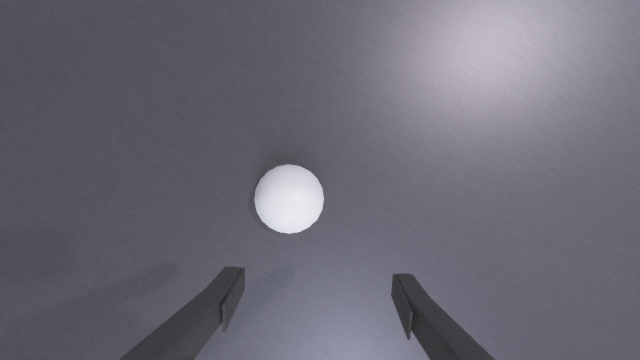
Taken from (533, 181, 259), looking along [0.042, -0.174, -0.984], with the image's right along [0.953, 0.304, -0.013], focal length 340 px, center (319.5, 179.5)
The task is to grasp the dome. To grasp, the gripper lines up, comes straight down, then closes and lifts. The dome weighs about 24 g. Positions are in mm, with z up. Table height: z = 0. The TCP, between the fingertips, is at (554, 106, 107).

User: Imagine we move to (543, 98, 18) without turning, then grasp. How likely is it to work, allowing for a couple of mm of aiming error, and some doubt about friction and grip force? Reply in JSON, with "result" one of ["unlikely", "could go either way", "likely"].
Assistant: {"result": "unlikely"}
